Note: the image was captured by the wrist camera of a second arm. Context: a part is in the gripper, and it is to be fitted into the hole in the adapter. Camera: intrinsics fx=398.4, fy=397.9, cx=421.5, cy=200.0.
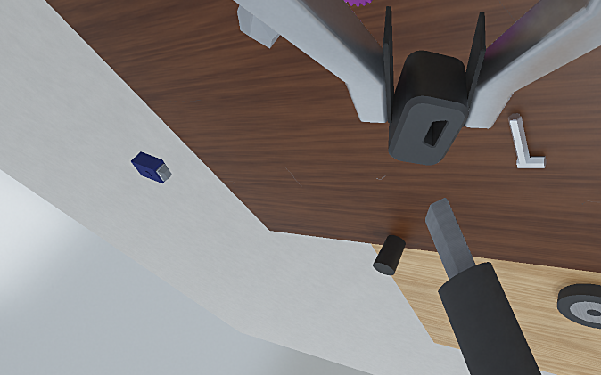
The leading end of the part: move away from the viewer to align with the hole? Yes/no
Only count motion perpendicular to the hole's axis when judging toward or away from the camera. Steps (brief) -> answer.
Tip at [434, 210], hole at [434, 134]
Gap along the axis ≈ 28.7 mm
Pushed straight in, it lands at [430, 94]
Its miss has a component of 39.7 px toward the viewer
Scale that way ≈ 2.88 px/mm
Offset = 39.7 / 2.88 = 13.8 mm
Final answer: yes
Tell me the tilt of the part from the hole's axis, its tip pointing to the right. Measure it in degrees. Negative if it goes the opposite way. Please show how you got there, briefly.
Tip at [434, 210]
20 mm back along its center line: [478, 315]
If it were straight, that would be at [438, 321]
The difference has a component of 41.5 px to the right
At about 6.16 px/mm, that's 41.5 / 6.16 = 6.7 mm
Its back end leans asin(6.7 / 20) = 20° that way, so its tip points to the left
Final answer: -20
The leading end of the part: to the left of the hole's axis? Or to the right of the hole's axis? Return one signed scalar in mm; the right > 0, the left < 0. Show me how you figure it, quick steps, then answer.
Tip at [434, 210], hole at [434, 134]
Gap along the axis ≈ 28.7 mm
Pushed straight in, it lands at [430, 94]
Its miss has a component of 2.3 px to the left
Scale that way ≈ 4.28 px/mm
Offset = 2.3 / 4.28 = 0.5 mm
Final answer: -0.5
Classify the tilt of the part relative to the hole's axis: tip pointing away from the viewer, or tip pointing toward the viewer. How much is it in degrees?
toward, 9 degrees
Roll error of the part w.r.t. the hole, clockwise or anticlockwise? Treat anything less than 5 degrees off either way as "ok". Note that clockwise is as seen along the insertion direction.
anticlockwise
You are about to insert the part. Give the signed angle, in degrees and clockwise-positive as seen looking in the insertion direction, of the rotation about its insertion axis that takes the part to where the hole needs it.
+11°
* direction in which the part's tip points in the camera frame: [-0.36, -0.87, 0.34]
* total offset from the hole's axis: 13.8 mm
